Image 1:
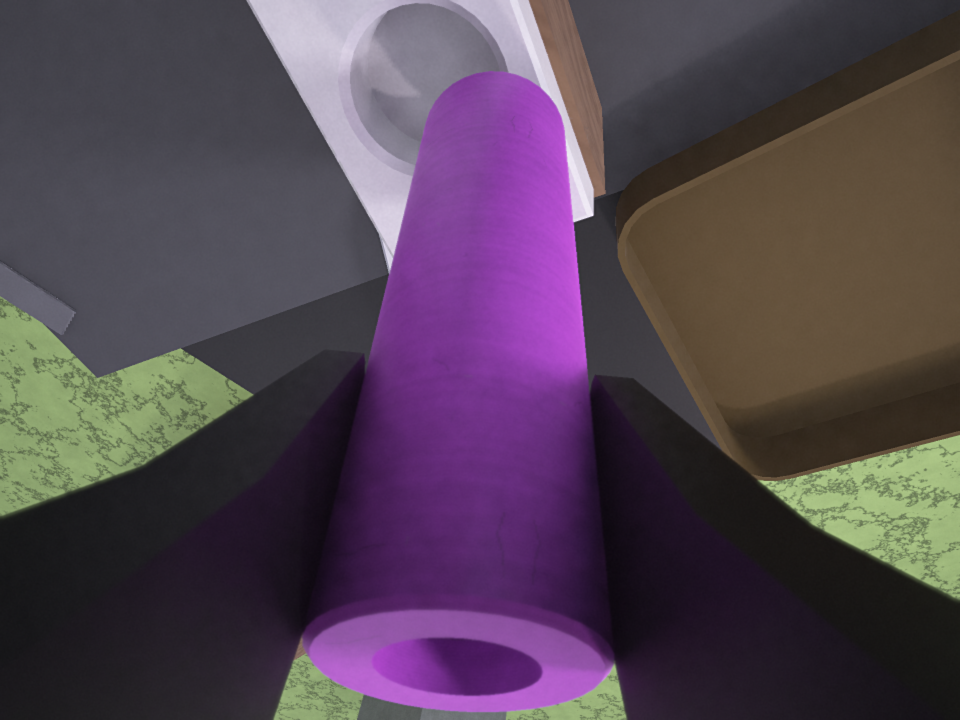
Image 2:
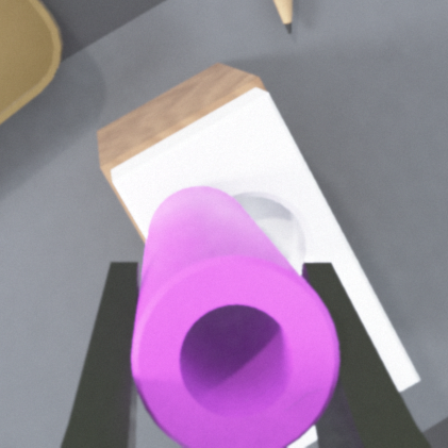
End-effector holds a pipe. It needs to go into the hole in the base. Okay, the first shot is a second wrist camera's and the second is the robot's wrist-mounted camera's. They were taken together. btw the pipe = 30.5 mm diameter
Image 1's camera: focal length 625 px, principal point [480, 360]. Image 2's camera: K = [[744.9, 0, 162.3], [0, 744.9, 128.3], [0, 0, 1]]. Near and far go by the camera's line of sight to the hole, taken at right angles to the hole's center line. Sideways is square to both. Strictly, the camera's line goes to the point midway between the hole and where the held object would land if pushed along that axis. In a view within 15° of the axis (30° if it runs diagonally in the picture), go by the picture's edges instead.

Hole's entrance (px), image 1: [423, 94]
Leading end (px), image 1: [494, 143]
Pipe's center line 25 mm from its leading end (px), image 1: [489, 207]
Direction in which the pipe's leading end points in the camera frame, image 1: [0.05, -0.72, 0.69]
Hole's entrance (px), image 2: [252, 253]
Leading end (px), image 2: [199, 238]
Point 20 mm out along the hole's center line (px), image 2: [268, 276]
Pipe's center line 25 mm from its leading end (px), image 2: [204, 254]
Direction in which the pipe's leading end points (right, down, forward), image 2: [0.00, -0.02, 1.00]
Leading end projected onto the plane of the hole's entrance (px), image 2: [197, 233]
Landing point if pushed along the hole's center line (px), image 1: [496, 135]
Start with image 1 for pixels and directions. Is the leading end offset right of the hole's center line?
Yes
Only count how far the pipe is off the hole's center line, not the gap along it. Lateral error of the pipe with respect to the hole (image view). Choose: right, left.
Right
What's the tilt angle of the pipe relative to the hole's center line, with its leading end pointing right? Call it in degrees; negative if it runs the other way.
-8
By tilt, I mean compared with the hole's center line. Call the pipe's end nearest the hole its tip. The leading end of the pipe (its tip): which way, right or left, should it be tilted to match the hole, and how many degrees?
Right, 8°
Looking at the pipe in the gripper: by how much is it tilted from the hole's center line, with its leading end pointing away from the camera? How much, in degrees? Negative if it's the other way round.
-4
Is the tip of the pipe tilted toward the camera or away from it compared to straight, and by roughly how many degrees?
Toward the camera, 4°
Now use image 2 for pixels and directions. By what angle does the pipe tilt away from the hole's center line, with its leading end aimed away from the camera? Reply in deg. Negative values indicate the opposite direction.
9
